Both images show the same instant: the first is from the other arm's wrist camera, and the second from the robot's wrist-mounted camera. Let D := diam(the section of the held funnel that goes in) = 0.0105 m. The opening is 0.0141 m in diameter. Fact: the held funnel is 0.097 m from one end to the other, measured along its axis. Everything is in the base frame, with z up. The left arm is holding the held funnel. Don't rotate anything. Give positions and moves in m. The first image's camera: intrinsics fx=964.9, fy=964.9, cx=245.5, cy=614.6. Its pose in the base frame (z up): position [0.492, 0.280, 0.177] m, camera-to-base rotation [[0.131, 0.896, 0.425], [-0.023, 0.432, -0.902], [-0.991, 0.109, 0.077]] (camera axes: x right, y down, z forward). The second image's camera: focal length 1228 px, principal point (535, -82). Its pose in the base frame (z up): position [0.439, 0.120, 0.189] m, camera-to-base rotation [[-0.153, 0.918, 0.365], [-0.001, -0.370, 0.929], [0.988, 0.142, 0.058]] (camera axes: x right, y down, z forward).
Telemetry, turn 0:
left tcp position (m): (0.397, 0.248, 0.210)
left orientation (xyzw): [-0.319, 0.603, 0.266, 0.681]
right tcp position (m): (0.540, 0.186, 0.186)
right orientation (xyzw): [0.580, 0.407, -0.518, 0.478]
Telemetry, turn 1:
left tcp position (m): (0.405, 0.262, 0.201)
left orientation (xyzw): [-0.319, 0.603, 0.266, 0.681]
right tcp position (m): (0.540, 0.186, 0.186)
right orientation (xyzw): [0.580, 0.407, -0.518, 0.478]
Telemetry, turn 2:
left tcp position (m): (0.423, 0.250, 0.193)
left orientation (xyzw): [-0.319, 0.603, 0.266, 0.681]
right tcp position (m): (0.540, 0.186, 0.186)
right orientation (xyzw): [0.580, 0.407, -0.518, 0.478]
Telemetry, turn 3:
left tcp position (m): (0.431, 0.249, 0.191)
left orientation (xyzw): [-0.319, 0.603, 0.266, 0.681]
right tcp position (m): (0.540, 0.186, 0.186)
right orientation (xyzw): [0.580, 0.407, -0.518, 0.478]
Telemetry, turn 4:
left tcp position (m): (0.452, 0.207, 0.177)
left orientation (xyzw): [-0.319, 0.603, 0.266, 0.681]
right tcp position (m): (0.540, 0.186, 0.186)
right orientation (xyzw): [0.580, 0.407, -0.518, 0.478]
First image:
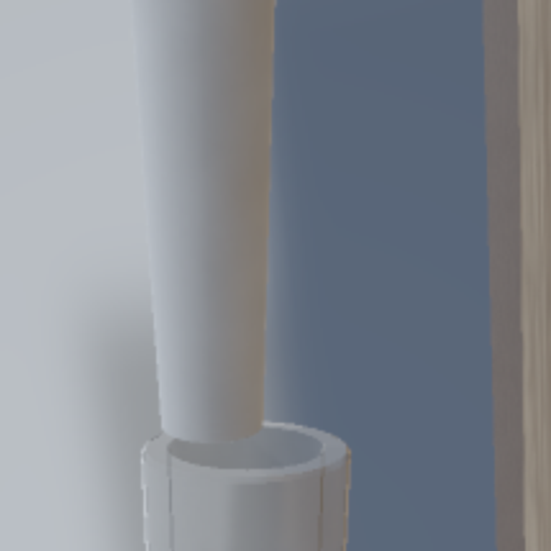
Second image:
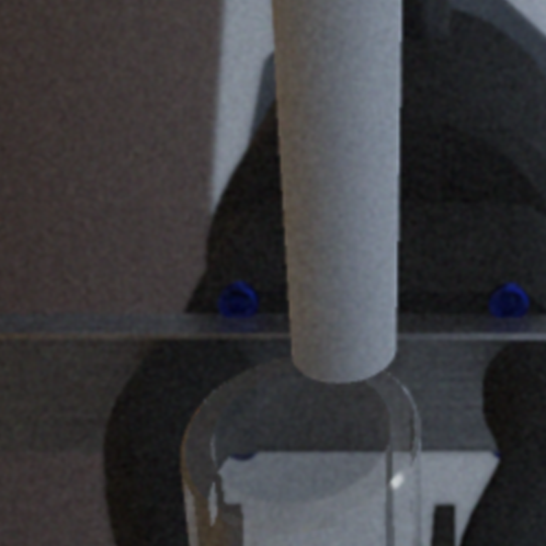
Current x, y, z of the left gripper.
(0.452, 0.207, 0.177)

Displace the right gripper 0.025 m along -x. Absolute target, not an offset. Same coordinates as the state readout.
(0.515, 0.186, 0.186)

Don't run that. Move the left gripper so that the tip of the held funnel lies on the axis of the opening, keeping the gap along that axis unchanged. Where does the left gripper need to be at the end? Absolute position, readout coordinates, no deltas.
(0.452, 0.202, 0.174)
